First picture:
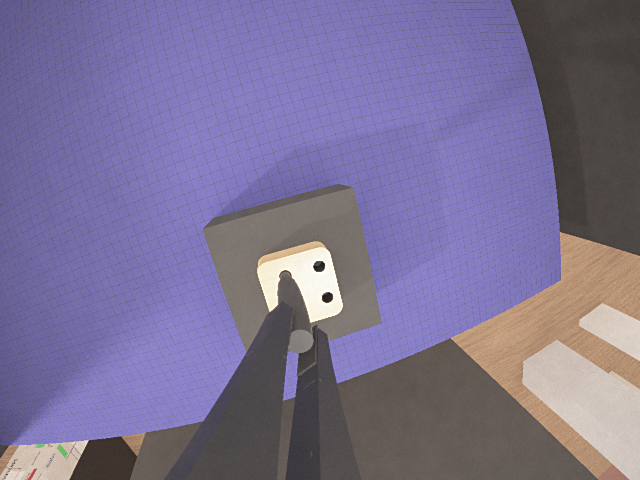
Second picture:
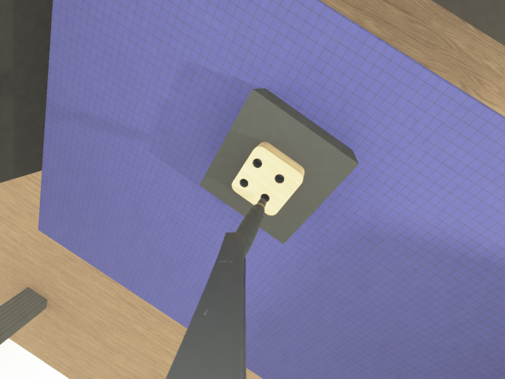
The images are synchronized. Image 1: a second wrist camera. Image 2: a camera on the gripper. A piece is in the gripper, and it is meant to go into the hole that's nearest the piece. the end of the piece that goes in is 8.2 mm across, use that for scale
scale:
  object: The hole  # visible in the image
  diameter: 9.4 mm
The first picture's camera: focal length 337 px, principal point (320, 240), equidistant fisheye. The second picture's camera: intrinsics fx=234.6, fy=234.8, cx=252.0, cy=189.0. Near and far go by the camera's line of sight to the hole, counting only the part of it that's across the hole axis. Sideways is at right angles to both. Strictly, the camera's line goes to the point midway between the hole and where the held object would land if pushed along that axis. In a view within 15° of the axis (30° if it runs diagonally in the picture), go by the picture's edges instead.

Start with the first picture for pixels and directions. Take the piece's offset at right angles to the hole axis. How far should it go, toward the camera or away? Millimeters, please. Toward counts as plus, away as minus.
-2 mm
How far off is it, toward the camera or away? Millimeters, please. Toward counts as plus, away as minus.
+2 mm
